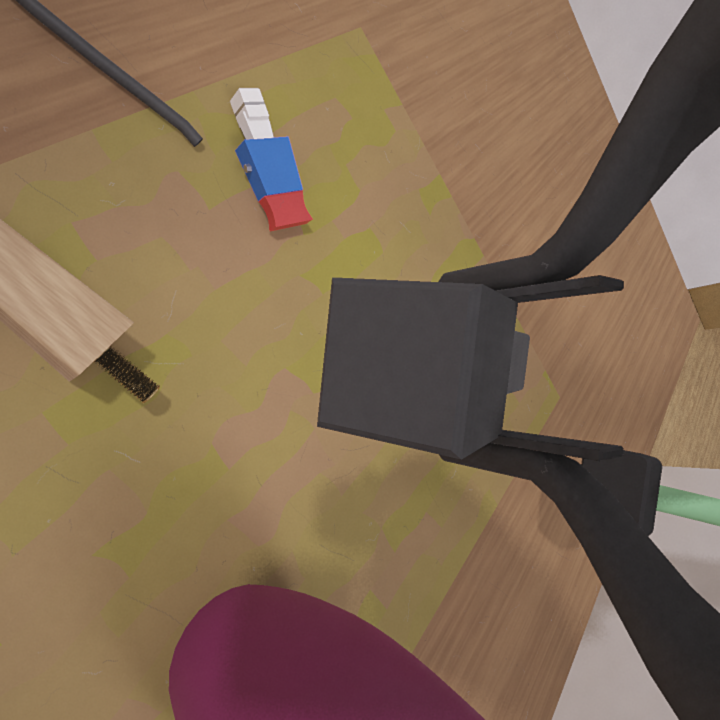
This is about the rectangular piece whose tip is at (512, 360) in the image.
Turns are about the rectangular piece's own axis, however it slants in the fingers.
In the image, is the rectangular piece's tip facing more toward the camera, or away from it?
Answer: away

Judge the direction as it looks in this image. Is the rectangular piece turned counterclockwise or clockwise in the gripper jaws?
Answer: clockwise

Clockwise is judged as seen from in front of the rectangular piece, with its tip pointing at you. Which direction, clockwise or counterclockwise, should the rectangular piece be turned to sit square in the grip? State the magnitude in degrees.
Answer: clockwise, 7°

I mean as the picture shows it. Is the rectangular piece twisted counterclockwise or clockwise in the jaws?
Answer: clockwise

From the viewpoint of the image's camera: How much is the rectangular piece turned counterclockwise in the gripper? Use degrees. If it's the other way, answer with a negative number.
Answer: -7
